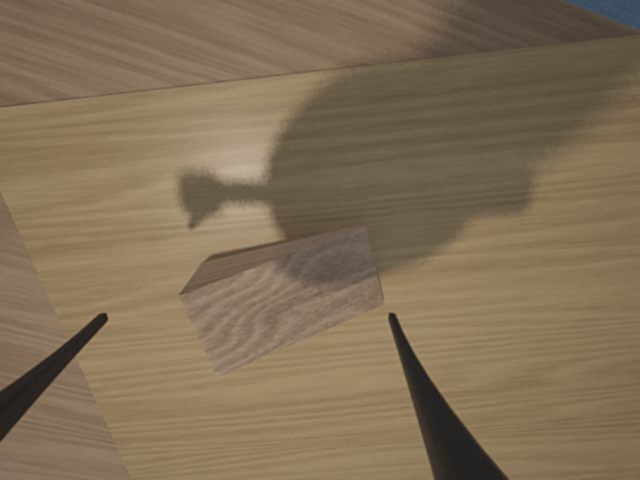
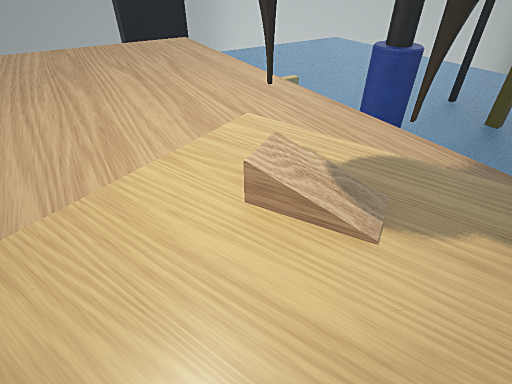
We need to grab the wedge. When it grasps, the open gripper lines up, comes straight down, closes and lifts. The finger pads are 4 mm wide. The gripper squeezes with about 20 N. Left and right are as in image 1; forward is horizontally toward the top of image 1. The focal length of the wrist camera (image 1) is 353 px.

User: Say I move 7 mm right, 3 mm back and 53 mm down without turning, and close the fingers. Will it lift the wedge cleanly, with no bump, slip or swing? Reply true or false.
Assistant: false
